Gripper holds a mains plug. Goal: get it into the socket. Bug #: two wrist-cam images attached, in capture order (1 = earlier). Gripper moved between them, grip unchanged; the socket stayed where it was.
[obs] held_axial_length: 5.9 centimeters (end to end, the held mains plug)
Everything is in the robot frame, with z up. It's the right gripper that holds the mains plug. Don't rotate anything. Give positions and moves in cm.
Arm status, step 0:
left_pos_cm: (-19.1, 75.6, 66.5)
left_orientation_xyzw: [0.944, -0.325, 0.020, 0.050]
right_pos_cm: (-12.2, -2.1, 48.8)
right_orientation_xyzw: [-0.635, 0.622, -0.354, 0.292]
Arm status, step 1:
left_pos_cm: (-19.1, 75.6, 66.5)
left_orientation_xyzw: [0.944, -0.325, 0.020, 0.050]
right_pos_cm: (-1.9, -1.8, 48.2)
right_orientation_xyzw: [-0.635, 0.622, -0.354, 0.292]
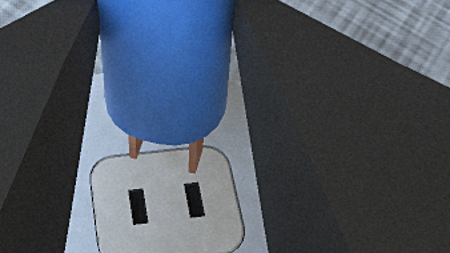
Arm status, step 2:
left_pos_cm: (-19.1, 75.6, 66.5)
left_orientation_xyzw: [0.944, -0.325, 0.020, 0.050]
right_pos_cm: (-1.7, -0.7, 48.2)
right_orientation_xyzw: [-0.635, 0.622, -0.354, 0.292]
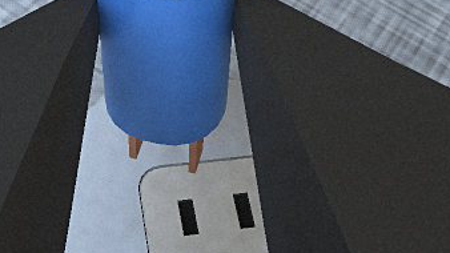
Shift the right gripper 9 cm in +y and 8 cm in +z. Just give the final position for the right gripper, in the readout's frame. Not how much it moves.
(-1.7, 8.3, 56.2)
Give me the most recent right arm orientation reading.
[-0.635, 0.622, -0.354, 0.292]
